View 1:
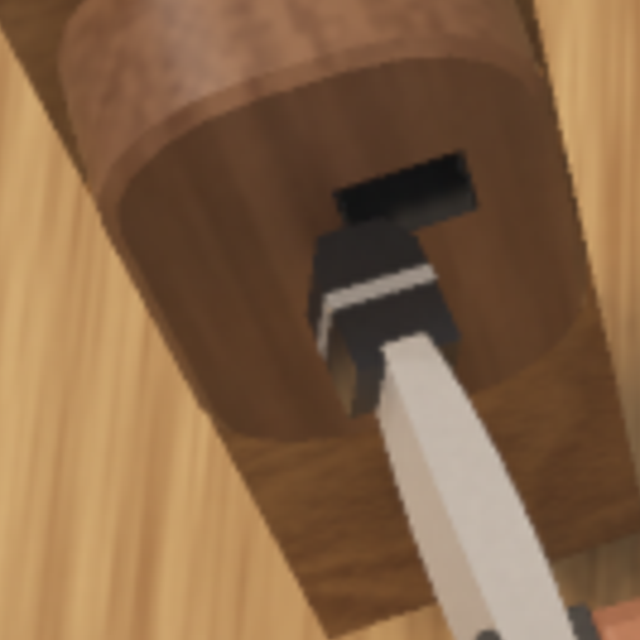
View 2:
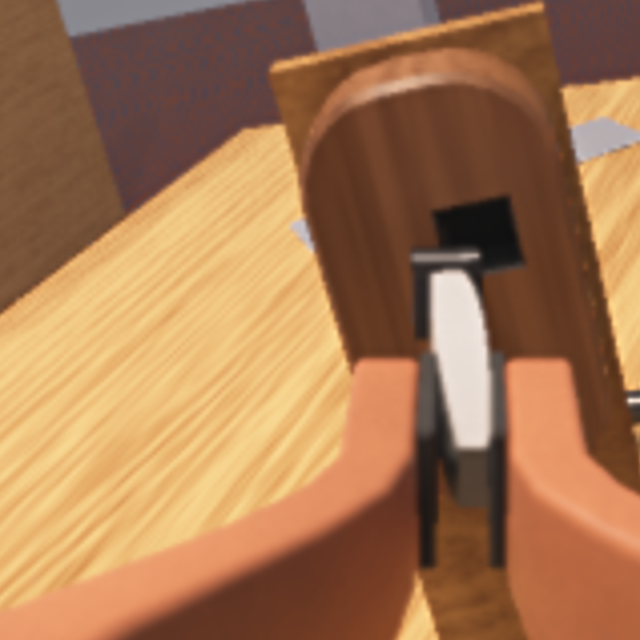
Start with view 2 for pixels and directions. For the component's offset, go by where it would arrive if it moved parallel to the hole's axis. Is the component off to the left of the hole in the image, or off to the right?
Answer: It's off to the left.

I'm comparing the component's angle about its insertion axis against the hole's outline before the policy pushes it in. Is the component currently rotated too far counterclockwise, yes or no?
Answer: No.

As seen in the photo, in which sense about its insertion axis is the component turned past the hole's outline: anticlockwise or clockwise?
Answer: clockwise

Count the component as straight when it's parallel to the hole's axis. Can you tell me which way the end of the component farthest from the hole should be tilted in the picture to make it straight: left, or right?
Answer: Left

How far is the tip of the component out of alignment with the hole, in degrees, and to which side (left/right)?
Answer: 4.9 degrees, left

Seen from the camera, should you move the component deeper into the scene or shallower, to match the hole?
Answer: Shallower

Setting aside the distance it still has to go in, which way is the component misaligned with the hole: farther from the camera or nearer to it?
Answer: Farther

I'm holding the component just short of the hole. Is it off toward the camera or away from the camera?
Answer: It's off away from the camera.
